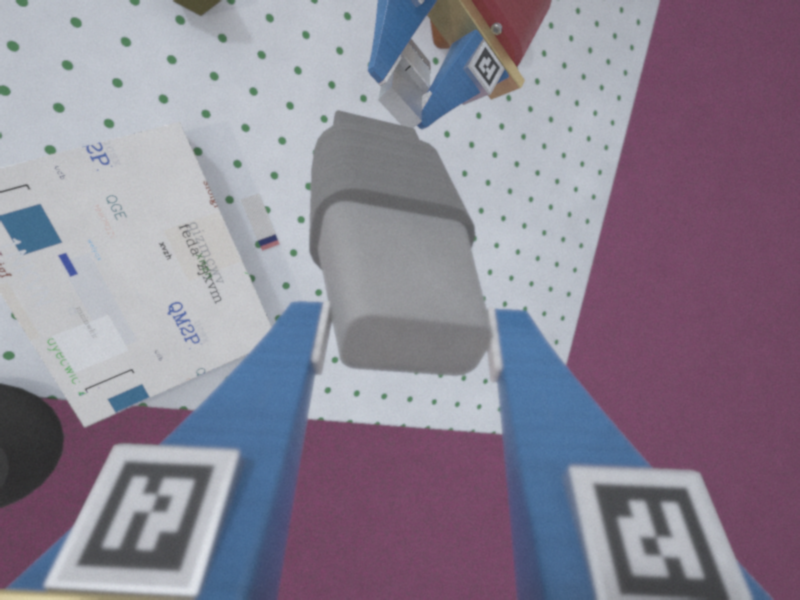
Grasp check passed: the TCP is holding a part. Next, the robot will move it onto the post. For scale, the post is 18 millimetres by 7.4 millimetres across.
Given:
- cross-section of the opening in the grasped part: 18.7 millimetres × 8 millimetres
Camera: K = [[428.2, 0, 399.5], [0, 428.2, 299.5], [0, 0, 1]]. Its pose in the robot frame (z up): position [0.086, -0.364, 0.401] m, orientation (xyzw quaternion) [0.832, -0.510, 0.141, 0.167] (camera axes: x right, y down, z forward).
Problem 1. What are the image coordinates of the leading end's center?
[371, 143]
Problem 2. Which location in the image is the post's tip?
[400, 110]
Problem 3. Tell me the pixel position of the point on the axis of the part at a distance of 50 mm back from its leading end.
[388, 219]
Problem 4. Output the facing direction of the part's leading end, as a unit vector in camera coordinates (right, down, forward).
[-0.14, -0.66, 0.74]
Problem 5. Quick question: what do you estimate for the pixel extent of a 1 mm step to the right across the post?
2.5
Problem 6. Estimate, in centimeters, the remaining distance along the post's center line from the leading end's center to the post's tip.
3.29 cm
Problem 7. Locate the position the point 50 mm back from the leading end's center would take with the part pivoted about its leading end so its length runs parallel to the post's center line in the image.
[354, 238]
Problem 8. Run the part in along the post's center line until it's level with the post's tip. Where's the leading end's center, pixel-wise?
[378, 101]
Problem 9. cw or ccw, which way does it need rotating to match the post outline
cw
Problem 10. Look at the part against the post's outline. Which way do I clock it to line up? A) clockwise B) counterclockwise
A
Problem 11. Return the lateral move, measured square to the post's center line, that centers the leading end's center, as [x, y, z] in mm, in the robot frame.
[1.6, -8.8, 1.7]
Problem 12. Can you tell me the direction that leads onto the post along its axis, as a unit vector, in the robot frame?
[0.73, 0.00, -0.68]
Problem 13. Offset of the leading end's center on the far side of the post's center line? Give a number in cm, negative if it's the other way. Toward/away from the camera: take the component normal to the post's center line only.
-0.20
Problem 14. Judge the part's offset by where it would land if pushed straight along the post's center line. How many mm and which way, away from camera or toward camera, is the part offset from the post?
2.0 mm toward the camera.
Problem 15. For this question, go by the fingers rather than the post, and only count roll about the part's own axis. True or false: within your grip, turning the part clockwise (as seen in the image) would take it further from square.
True
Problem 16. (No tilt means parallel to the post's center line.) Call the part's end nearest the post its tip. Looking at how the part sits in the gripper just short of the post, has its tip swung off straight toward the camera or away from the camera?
Its tip has swung 8° away from the camera.
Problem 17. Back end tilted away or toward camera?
toward
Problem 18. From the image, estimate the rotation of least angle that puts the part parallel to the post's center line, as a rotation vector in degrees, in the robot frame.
[-3, -12, -3]
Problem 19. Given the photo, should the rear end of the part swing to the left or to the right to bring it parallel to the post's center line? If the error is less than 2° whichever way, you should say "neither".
Left
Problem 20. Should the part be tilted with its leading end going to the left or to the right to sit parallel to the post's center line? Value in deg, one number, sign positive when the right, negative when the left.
9
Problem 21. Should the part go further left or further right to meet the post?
right
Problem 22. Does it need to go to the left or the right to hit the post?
right
